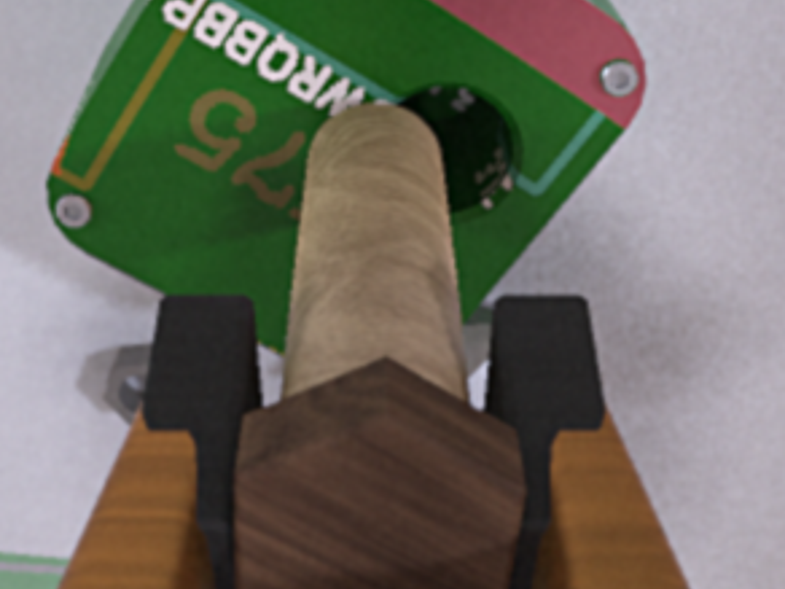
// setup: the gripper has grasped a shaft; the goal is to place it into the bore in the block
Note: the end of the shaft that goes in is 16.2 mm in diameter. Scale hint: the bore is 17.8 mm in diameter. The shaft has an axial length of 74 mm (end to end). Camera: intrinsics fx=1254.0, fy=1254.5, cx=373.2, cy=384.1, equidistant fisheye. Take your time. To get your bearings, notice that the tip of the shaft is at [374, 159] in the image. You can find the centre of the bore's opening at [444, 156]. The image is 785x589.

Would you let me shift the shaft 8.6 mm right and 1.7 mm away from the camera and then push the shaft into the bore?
No. Swing the shaft's back end 4° away from the camera, pivoting on its tip. Then make that move, and push it straight in.
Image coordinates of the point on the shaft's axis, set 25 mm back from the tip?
[374, 249]
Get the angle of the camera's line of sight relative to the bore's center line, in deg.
26
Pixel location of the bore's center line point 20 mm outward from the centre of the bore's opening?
[458, 233]
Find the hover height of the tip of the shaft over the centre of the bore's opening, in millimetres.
1.9
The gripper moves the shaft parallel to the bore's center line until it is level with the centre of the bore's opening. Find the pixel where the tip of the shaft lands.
[374, 152]
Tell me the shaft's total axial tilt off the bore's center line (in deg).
4
